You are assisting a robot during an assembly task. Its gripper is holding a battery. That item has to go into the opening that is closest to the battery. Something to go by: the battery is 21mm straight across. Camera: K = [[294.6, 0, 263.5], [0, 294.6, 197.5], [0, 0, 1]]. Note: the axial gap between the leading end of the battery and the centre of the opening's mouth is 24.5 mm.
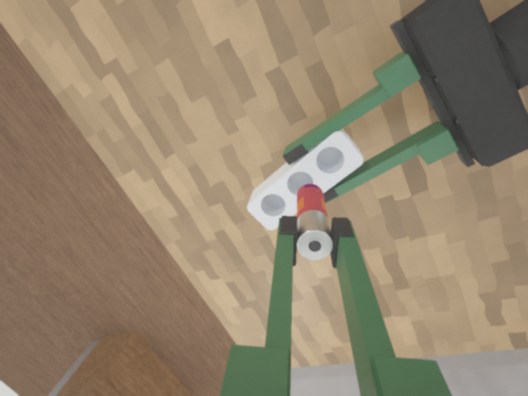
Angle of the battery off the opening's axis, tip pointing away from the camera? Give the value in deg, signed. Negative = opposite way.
0
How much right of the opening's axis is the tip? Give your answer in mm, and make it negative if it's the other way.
8
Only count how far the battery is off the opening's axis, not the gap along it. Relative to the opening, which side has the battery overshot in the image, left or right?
Right
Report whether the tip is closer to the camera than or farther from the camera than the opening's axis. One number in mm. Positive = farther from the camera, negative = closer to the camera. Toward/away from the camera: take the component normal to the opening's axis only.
0
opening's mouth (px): [300, 184]
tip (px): [309, 195]
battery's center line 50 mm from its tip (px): [313, 227]
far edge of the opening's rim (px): [300, 196]
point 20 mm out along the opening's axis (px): [300, 193]
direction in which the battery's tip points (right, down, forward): [0.10, -0.43, 0.90]
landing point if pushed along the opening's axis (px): [309, 183]
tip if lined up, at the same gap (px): [299, 195]
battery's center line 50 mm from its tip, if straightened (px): [311, 227]
